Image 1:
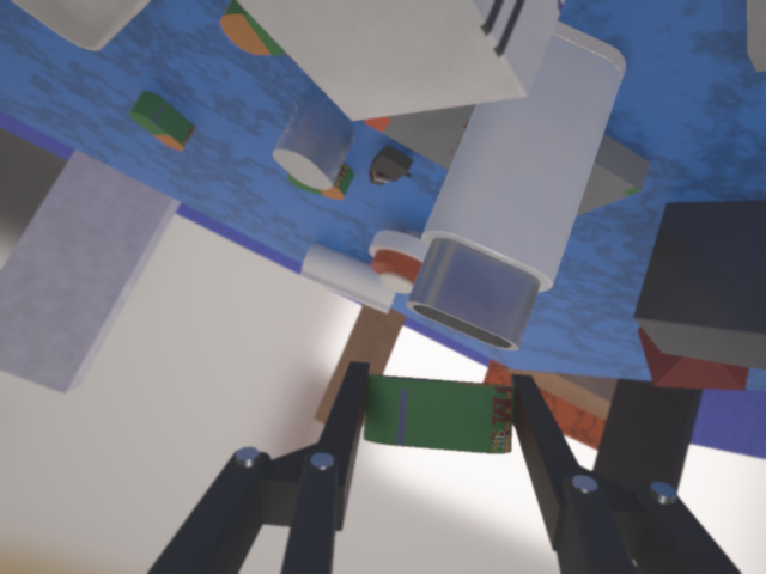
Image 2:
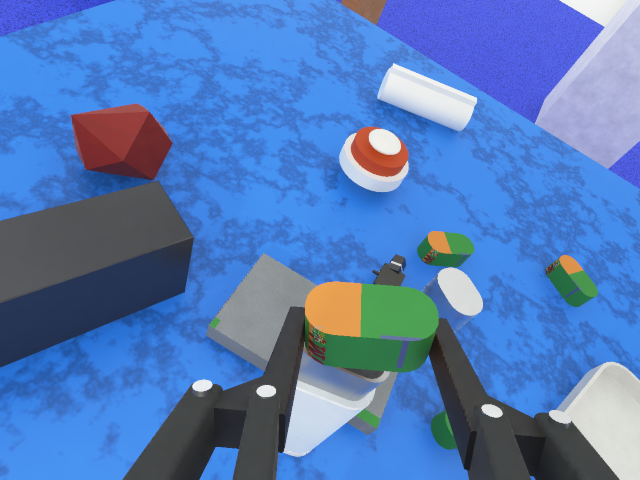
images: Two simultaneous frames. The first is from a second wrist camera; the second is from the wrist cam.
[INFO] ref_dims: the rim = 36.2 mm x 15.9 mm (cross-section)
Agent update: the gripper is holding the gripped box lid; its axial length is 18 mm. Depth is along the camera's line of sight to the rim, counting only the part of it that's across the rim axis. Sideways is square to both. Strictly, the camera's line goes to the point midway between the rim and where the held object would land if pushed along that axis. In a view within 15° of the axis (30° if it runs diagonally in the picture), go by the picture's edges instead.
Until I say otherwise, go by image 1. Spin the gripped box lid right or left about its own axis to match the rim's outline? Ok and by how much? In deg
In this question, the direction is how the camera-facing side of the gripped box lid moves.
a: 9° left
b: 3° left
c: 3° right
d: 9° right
d
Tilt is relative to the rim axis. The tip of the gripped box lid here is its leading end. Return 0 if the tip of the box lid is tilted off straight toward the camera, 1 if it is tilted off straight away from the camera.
0
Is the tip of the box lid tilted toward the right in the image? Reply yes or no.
no
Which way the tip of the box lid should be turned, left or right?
It should be turned to the right.
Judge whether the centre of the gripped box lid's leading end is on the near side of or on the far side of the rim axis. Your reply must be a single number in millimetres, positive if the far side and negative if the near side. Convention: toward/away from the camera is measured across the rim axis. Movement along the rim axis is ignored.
-4.3
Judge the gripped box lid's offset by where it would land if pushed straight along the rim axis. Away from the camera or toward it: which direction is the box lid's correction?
Away from the camera.
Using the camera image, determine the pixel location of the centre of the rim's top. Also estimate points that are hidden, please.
(461, 326)
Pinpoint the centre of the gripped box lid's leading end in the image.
(440, 380)
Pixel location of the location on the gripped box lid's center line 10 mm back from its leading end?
(438, 416)
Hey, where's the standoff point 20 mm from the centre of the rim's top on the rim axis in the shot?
(438, 389)
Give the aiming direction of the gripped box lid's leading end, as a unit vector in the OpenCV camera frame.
[0.08, -0.99, 0.14]
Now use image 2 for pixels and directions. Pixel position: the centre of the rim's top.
(346, 351)
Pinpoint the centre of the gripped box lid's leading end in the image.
(366, 342)
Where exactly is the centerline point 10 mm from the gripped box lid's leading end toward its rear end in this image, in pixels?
(368, 324)
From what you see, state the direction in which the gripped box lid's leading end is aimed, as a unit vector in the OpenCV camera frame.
[-0.02, 0.73, 0.69]
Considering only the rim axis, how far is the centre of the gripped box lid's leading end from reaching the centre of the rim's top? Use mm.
17.8 mm
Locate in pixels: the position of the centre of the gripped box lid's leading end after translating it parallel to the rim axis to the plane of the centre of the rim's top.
(347, 362)
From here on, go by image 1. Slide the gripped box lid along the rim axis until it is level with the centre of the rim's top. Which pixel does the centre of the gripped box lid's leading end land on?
(461, 323)
